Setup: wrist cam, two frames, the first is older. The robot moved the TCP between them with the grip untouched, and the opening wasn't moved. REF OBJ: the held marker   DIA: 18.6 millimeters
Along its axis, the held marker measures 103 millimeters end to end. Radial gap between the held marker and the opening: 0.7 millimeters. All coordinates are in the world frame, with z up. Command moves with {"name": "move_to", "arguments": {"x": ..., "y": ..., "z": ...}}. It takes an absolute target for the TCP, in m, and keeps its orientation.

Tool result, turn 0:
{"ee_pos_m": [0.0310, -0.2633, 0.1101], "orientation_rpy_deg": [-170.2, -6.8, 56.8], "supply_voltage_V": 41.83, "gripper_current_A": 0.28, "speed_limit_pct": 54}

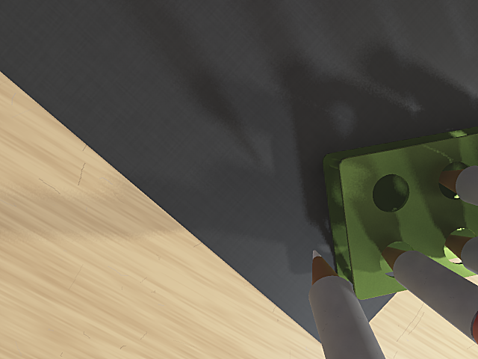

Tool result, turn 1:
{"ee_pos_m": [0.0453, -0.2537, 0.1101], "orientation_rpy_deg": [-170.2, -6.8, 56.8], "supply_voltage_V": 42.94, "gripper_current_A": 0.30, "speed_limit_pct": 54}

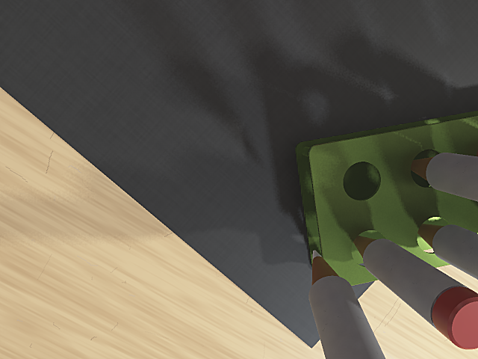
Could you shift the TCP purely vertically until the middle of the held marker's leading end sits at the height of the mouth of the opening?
{"name": "move_to", "arguments": {"x": 0.0453, "y": -0.2537, "z": 0.1072}}
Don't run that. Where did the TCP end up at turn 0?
[0.0310, -0.2633, 0.1101]
